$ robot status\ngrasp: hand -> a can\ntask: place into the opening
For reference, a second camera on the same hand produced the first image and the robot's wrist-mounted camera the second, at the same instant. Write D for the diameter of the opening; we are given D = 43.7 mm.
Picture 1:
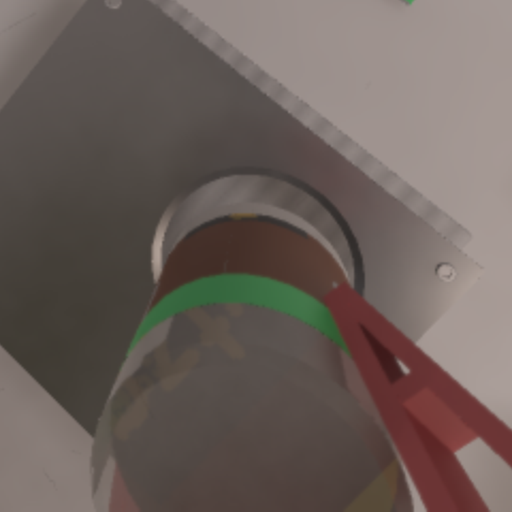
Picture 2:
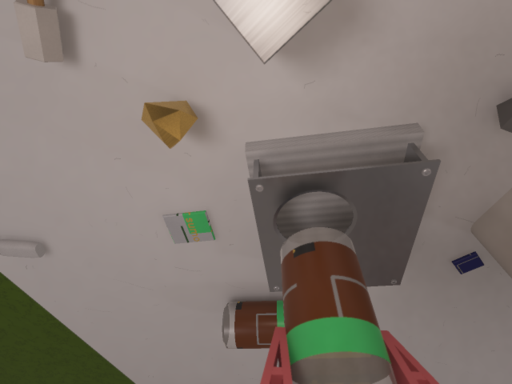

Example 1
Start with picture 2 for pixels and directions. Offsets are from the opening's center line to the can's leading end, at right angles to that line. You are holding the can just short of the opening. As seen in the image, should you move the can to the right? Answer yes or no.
Yes

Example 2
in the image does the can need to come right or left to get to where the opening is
right

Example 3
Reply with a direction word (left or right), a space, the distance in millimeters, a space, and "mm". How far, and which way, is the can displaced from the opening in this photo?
left 1.9 mm
